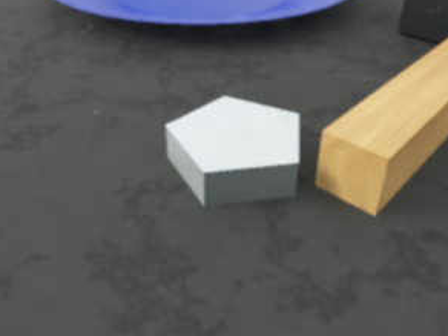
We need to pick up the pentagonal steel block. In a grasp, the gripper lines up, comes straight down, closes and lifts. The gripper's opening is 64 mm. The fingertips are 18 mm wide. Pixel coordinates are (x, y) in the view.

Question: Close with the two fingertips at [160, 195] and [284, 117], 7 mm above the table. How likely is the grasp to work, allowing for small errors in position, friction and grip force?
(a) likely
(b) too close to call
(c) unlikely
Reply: a
